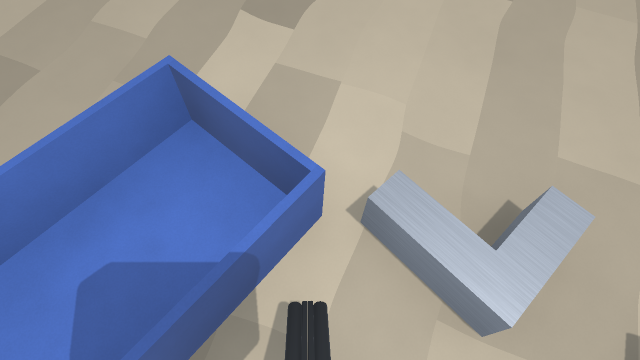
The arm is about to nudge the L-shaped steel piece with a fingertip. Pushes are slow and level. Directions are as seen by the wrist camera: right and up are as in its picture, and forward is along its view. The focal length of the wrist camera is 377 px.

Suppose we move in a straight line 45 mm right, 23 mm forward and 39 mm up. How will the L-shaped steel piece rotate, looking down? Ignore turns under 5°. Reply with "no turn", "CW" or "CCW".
CW
